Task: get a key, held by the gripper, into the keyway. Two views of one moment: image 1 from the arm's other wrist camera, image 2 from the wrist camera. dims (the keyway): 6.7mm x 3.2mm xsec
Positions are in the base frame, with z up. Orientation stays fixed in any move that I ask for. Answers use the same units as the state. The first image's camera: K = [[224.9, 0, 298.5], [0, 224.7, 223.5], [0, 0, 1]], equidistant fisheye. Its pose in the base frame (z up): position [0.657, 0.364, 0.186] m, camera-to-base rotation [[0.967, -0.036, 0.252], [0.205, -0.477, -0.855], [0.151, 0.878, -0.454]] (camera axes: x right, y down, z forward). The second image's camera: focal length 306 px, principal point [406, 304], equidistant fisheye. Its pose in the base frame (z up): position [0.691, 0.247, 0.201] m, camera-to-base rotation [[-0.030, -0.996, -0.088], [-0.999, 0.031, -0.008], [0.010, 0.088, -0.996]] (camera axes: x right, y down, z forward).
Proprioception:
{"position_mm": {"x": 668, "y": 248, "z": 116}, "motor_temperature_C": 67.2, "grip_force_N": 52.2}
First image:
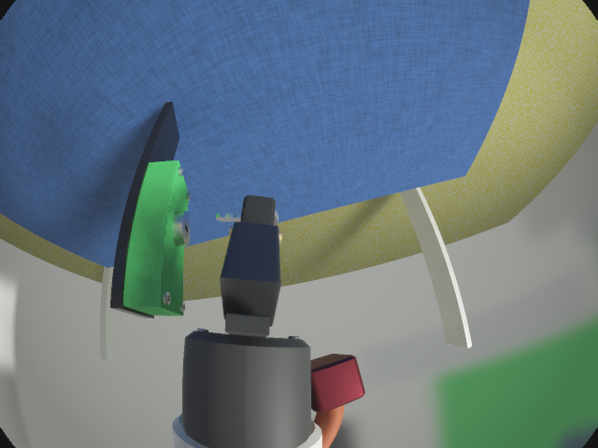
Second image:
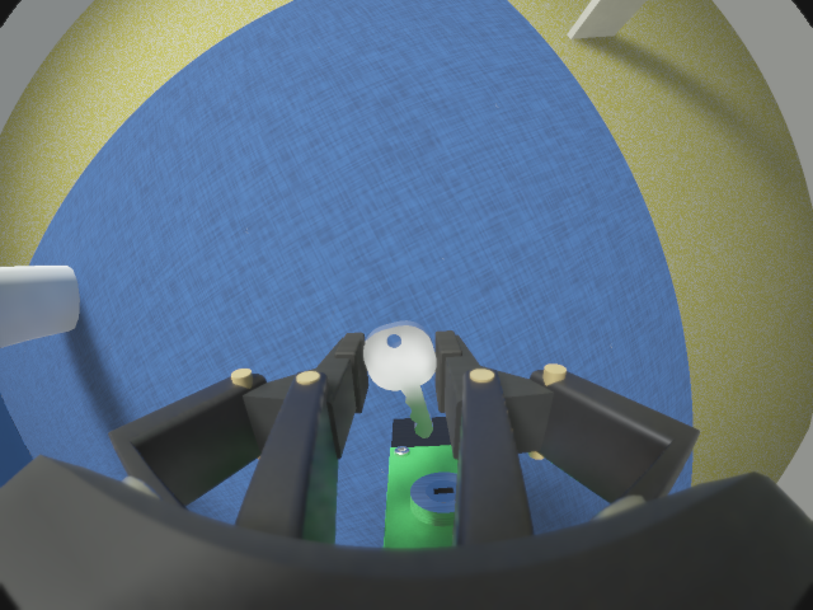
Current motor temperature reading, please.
67.2 C

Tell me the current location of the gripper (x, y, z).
{"x": 668, "y": 248, "z": 116}
